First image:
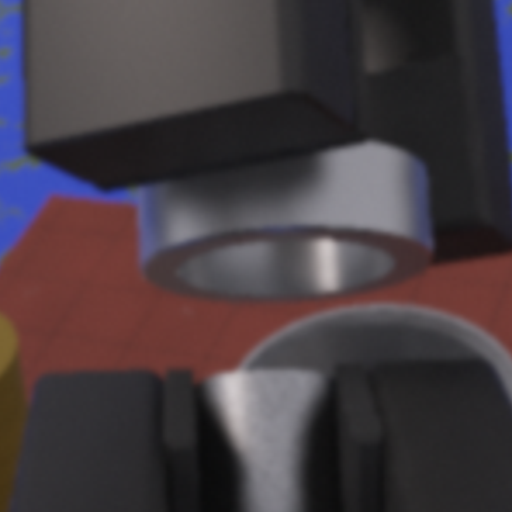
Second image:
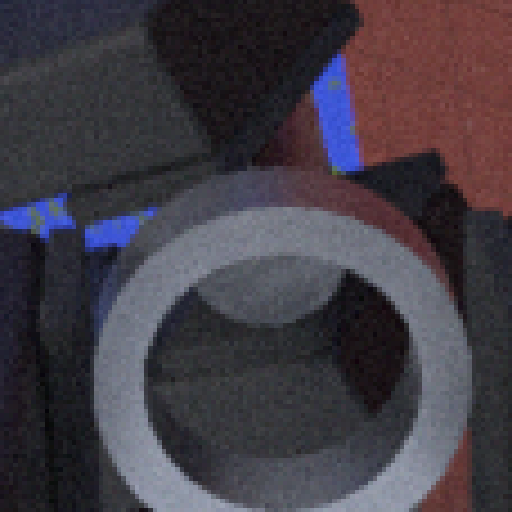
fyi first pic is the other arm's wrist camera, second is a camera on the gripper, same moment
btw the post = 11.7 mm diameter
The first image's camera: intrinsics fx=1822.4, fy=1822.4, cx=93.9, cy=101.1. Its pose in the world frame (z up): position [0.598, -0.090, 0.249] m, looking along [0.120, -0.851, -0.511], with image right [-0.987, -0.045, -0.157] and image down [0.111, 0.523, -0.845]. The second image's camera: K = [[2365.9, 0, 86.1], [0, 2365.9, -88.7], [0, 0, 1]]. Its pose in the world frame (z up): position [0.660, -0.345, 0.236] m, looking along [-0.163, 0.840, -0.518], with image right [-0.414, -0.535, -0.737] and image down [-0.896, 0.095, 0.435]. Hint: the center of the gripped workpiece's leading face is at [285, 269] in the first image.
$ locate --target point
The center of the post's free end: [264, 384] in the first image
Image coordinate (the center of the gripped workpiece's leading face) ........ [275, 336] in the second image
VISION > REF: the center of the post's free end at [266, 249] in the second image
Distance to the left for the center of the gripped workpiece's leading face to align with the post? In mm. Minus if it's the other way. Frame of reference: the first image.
2.3

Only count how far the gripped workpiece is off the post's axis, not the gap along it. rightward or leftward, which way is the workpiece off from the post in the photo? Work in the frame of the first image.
rightward

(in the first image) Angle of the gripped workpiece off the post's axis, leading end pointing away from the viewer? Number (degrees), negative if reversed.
0

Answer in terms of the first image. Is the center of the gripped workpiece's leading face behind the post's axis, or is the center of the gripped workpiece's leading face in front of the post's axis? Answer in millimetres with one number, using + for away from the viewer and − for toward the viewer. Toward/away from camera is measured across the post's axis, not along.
-0.9

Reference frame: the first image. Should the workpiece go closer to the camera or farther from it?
Farther
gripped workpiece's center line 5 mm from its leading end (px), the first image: [282, 212]
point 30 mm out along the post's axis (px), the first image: [247, 49]
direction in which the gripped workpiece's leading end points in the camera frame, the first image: [0.02, 0.94, -0.34]
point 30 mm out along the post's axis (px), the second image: [292, 439]
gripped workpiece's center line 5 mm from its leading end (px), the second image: [279, 367]
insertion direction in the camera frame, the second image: [0.02, -0.24, 0.97]
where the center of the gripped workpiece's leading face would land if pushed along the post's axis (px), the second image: [268, 282]
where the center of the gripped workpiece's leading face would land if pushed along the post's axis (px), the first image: [292, 381]

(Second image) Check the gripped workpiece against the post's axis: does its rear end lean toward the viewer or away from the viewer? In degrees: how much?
0 deg
